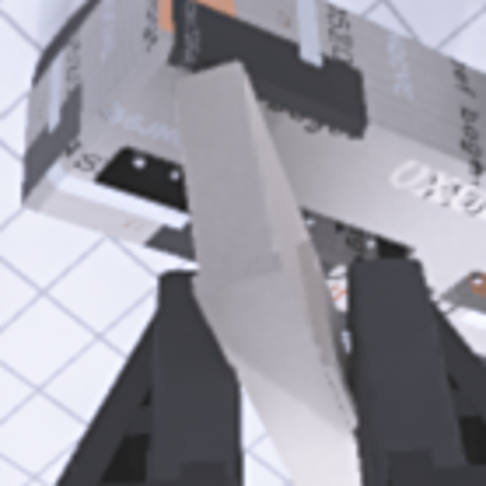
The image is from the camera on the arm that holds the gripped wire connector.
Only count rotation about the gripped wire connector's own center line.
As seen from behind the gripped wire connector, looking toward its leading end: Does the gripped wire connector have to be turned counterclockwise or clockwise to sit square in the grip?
Clockwise
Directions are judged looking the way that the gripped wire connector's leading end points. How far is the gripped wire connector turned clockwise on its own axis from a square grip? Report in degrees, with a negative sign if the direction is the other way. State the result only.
-14
